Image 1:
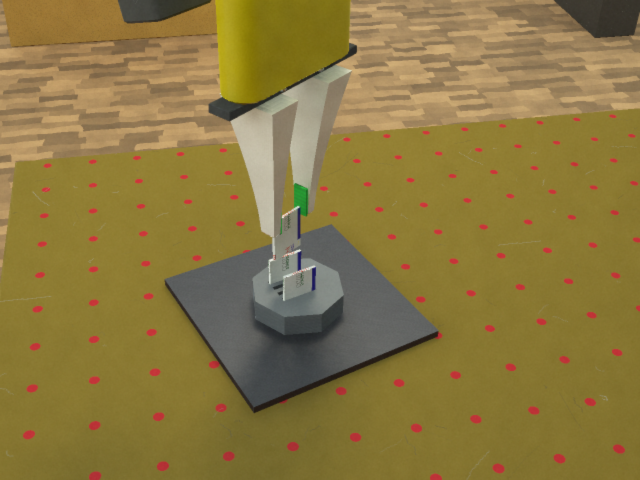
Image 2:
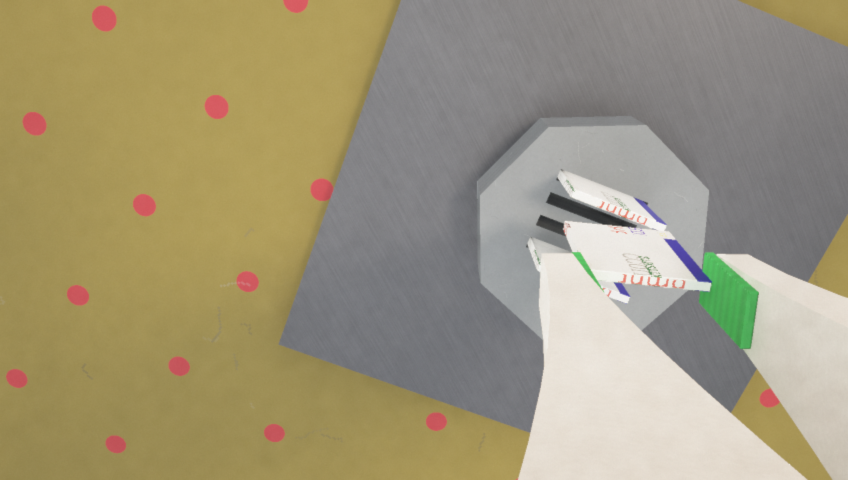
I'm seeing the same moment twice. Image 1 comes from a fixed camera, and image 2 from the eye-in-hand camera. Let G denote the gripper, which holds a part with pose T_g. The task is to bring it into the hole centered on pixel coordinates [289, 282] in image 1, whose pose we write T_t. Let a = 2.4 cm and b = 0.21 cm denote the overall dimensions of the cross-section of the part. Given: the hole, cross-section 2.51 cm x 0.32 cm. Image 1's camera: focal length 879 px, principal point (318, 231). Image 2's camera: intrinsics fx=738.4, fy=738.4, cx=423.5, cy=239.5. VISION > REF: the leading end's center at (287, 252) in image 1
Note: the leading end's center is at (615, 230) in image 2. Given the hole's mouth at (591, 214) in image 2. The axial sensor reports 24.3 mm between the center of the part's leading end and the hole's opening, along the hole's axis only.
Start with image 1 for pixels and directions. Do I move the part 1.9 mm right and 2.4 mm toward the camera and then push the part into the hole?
No. Roll the part 15.9° clockwise, as seen from its rear end. Then make that move, and slide it straight in.
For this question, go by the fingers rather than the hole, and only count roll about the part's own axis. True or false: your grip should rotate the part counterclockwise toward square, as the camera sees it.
True
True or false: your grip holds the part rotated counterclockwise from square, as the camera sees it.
False
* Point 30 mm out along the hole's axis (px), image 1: (289, 247)
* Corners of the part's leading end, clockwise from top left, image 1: (273, 260), (298, 243), (300, 245), (275, 261)
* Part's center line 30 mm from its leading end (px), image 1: (286, 216)
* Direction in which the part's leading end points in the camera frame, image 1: [-0.01, 0.79, 0.62]
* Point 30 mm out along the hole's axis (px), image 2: (617, 250)
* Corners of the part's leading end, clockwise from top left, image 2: (564, 220), (668, 231), (667, 239), (563, 229)
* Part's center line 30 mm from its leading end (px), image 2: (645, 277)
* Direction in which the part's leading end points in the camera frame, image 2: [0.06, -0.31, 0.95]
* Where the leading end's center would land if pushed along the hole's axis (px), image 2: (594, 203)
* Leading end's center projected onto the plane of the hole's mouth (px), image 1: (286, 280)
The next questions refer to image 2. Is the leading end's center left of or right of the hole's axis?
Right
